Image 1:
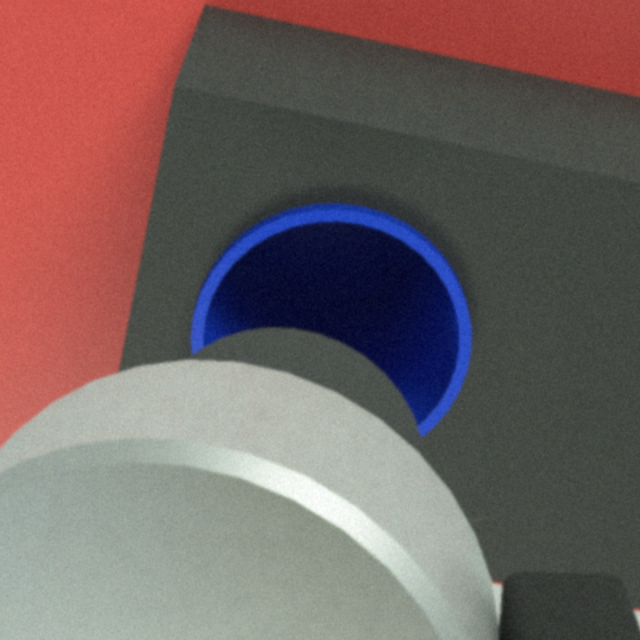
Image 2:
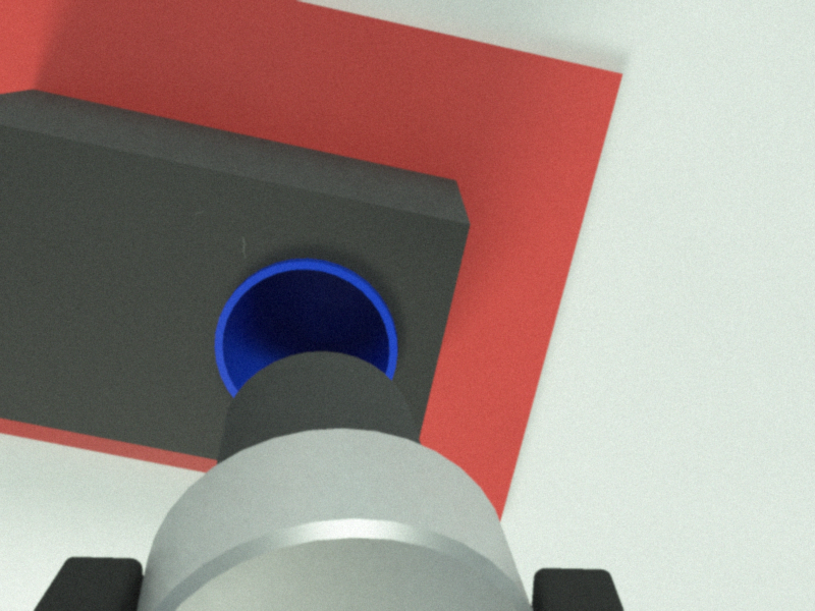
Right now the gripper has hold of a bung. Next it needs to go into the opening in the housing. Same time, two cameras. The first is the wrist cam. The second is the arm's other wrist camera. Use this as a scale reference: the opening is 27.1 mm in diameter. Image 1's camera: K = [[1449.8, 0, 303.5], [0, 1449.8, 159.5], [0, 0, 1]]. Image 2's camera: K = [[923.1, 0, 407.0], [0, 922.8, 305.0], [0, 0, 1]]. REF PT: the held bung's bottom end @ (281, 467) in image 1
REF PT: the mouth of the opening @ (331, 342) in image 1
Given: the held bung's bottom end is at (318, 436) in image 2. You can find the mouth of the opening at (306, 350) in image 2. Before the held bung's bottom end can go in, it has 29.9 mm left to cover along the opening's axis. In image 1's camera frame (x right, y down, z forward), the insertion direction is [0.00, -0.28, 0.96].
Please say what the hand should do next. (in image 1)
Swing the bung's back end 8 degrees right and 7 degrees away from the camera, pivoting on its leading end. Shift the bung 4.8 mm right and 1.5 mm away from the camera. Then guide it straight in.
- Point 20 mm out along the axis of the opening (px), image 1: (334, 430)
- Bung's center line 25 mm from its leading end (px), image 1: (226, 602)
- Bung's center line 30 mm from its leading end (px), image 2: (331, 590)
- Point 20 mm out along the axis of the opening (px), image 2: (291, 396)
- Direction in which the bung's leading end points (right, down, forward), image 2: [-0.13, -0.40, 0.91]
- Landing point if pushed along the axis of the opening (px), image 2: (335, 358)
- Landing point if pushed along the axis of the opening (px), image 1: (286, 329)
